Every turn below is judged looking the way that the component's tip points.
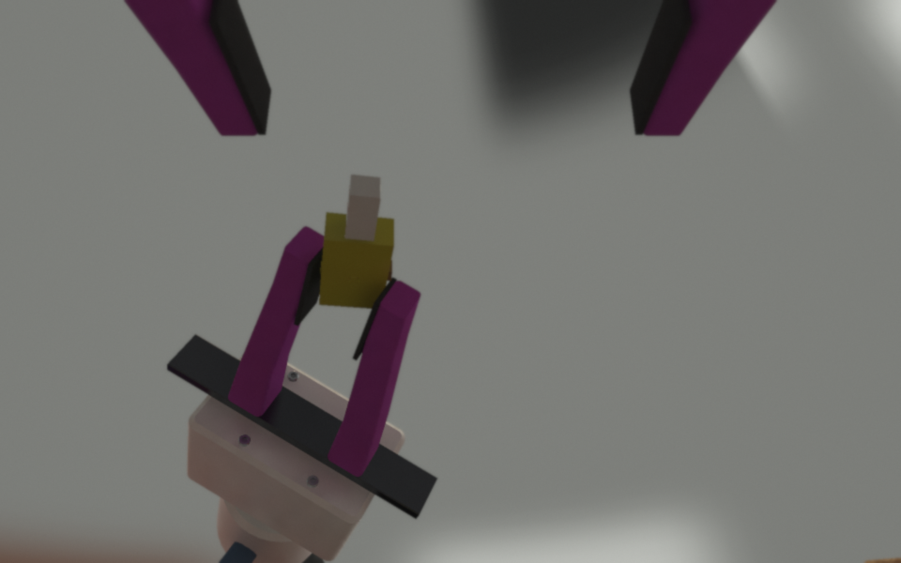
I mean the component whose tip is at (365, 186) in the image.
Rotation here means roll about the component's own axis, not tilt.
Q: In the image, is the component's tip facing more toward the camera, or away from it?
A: Toward
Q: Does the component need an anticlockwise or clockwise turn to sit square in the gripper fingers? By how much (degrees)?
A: Anticlockwise, 28.0°
